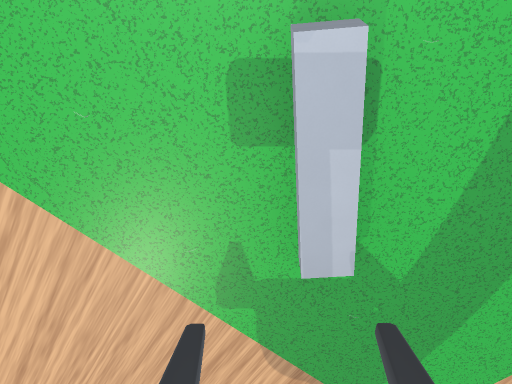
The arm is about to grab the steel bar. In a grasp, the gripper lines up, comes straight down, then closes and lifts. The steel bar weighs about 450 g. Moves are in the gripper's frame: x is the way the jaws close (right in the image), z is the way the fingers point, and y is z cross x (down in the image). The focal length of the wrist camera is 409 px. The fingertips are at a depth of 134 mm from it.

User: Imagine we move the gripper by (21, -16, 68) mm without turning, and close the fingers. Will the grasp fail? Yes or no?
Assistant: Yes

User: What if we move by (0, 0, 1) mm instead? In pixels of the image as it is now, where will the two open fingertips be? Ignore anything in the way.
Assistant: (205, 327) and (375, 326)

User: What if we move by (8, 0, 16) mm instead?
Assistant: (233, 292) and (387, 291)
